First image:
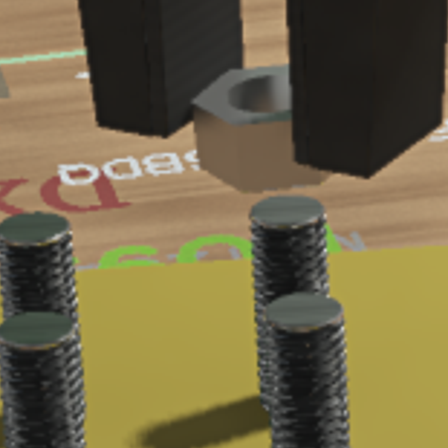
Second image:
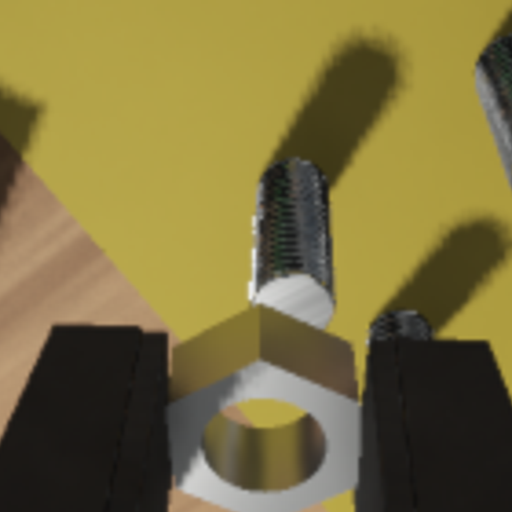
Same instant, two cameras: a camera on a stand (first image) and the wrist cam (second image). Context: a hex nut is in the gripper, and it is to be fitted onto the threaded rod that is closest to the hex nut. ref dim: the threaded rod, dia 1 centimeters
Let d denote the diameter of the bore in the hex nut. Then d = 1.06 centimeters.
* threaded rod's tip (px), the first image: (303, 309)
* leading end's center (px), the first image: (278, 161)
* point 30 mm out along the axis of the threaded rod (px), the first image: (292, 76)
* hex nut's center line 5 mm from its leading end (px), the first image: (274, 121)
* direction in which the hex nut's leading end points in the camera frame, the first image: [0.08, 0.86, 0.51]
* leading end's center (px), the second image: (263, 383)
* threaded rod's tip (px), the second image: (292, 308)
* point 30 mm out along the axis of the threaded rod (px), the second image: (292, 508)
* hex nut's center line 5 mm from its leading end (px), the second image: (263, 419)
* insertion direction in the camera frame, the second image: [0.09, -0.56, 0.82]
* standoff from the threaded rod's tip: 23.3 mm
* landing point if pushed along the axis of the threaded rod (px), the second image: (268, 243)
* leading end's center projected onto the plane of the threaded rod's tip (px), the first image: (287, 343)

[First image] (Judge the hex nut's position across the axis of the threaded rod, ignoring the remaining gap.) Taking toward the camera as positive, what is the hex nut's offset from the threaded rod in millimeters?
9.1 mm

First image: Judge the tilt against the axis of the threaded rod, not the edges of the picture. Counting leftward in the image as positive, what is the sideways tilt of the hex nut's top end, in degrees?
2°

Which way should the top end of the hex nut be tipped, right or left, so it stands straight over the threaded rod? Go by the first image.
It should be tipped right.
